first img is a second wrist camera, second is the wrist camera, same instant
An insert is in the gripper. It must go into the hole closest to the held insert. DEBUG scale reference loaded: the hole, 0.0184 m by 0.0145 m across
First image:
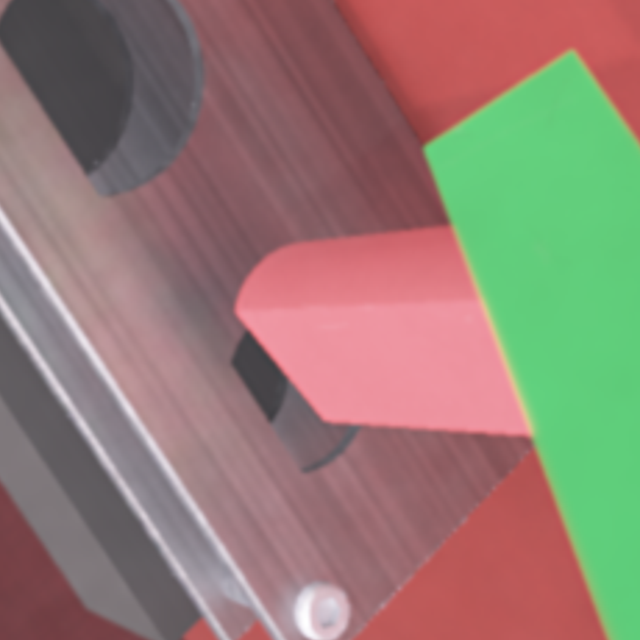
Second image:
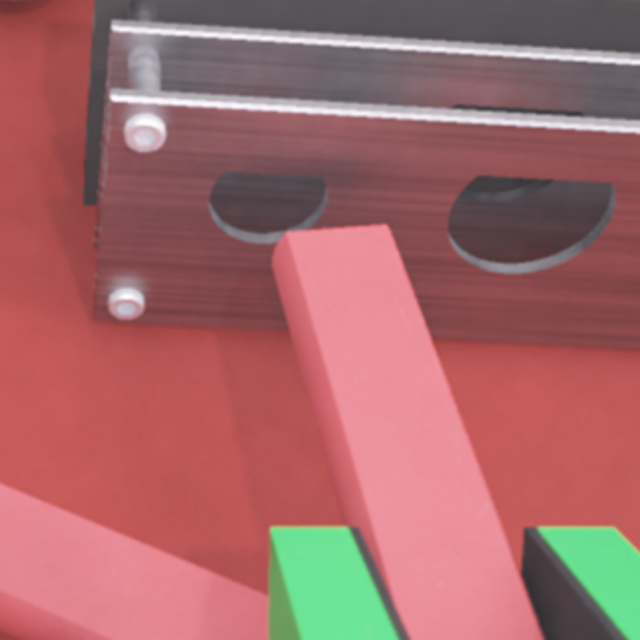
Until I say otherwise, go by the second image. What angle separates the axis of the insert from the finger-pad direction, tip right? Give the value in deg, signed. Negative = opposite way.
-6

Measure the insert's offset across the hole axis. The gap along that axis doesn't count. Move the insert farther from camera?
No

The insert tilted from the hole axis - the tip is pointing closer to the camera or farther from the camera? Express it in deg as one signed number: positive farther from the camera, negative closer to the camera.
-1

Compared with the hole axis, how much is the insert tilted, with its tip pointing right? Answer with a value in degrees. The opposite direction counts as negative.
-6

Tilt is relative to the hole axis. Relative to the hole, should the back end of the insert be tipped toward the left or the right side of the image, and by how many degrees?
Toward the left side, 6 degrees

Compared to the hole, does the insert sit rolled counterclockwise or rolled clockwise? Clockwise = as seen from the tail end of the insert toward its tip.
Counterclockwise

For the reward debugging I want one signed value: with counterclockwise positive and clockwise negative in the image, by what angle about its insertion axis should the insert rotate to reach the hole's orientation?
-4°

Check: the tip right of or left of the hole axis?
Right

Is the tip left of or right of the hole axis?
Right
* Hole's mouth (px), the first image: [299, 386]
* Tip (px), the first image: [312, 330]
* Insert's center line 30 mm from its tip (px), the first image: [464, 327]
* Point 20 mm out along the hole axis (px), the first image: [401, 407]
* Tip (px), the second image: [332, 254]
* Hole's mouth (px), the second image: [268, 200]
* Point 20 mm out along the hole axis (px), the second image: [279, 291]
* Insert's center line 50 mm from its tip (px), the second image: [424, 537]
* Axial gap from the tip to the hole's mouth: 11.5 mm
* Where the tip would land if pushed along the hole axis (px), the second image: [323, 203]
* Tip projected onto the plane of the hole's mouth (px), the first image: [258, 322]
